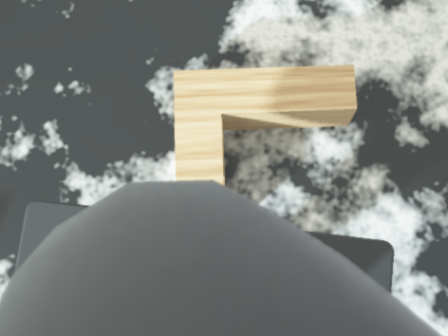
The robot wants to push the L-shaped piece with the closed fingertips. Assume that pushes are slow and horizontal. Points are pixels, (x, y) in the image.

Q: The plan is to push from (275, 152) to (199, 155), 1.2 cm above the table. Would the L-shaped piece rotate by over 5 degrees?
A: Yes.
